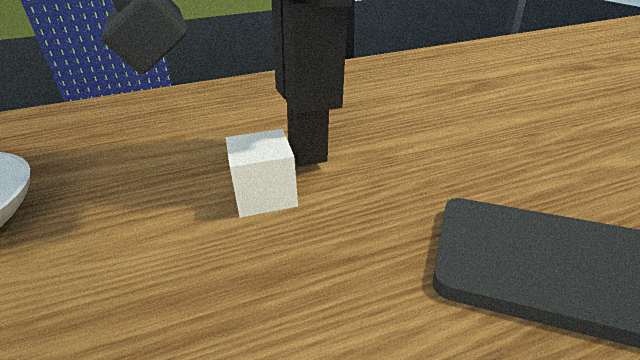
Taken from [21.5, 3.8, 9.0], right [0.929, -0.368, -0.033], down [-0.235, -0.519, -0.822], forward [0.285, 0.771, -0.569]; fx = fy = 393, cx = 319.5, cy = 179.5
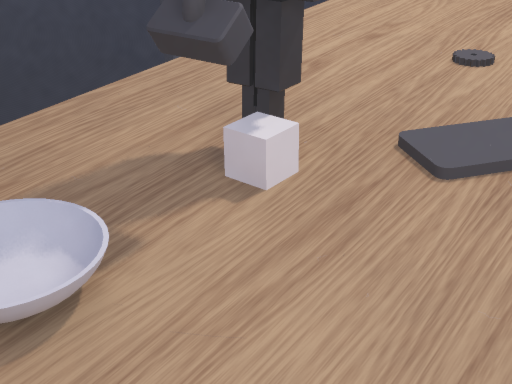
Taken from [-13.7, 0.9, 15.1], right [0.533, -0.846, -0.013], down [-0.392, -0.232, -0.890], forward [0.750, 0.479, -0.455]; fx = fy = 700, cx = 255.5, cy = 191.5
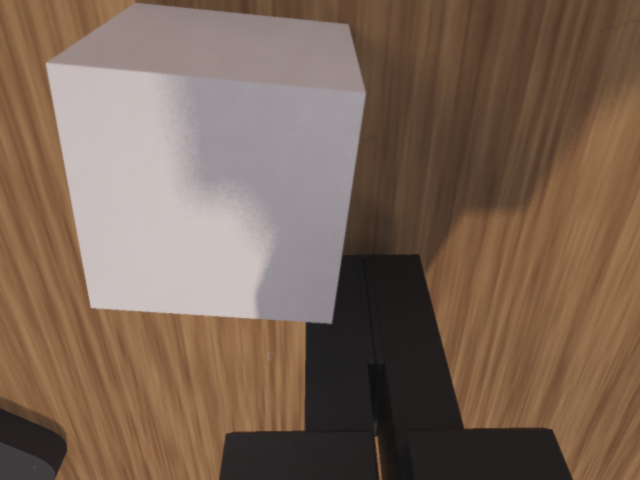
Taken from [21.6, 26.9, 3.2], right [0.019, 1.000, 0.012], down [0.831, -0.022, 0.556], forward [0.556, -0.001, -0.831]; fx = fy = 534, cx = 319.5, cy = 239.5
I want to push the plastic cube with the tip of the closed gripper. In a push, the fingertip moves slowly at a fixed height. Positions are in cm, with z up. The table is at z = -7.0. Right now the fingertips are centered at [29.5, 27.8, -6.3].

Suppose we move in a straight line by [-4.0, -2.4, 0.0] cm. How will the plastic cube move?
It slides, and turns counterclockwise by about 5° (seen from above).

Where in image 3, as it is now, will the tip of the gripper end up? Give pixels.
[239, 131]

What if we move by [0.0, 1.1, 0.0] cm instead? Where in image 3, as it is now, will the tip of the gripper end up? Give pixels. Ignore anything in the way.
[406, 291]

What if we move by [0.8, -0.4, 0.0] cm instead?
[341, 319]
